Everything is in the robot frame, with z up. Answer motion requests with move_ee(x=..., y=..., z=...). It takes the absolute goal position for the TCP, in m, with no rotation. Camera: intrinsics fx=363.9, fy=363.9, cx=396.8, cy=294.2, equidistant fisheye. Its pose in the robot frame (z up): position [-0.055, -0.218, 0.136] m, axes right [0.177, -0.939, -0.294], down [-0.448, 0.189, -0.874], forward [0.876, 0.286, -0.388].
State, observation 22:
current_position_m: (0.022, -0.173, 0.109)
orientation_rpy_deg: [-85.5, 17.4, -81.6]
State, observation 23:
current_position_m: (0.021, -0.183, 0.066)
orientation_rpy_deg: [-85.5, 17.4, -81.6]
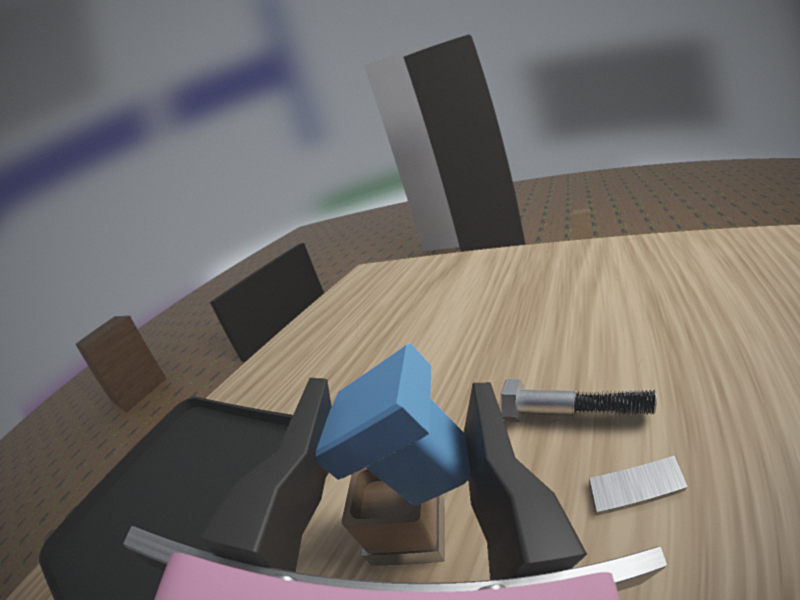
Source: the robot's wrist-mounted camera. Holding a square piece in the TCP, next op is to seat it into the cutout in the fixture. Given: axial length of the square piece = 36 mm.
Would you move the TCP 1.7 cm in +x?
move_ee(x=0.038, y=-0.183, z=0.066)

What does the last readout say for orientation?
[-85.5, 17.4, -81.6]

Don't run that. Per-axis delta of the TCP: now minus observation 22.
(-0.001, -0.010, -0.043)

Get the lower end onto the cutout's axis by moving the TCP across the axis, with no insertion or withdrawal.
move_ee(x=0.023, y=-0.159, z=0.066)
